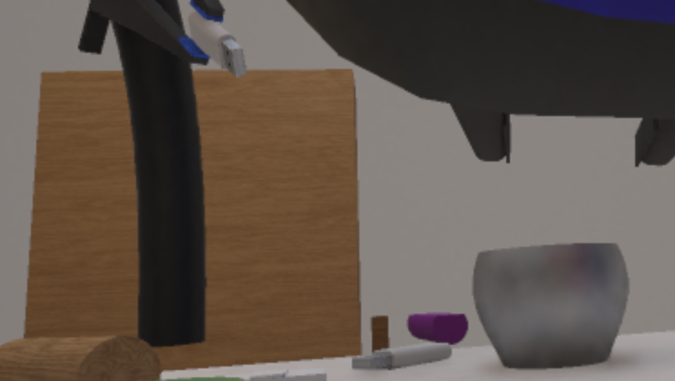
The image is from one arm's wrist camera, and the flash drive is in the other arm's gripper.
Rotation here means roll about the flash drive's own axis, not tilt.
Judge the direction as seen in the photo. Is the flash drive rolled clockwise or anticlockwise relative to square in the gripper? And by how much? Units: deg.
anticlockwise, 24°

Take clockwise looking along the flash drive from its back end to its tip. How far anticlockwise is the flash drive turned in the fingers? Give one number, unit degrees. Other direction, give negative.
-24
